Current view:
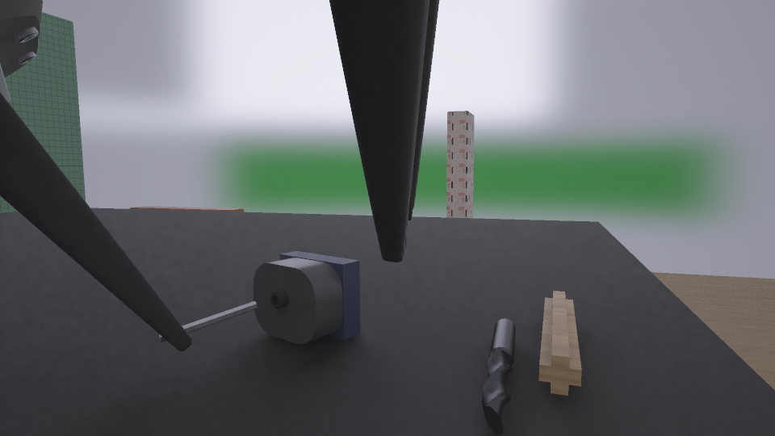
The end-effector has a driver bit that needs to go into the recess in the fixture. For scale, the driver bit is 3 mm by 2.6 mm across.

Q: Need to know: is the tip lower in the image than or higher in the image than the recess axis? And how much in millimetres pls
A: 0 mm
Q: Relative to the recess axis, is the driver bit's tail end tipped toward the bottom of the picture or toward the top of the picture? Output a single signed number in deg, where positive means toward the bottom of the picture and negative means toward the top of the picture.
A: +4
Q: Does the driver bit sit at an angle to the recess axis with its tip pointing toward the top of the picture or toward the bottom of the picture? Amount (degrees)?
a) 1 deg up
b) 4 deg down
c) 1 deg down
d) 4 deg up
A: d
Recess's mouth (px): (275, 300)
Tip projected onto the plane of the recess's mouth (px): (274, 299)
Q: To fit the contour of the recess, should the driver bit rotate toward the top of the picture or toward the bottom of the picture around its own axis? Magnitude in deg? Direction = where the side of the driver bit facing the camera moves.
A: Unclear from this view: somewhere between 28 deg up and 18 deg down. A closer look or another angle would help.
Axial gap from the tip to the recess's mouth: 8 mm
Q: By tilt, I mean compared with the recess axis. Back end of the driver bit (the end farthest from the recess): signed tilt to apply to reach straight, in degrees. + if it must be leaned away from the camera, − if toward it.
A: -18°
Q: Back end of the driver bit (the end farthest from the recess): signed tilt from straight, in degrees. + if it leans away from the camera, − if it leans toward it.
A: 18°
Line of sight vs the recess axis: 53 deg
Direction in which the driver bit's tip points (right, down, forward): [0.80, -0.23, 0.56]
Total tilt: 18 deg
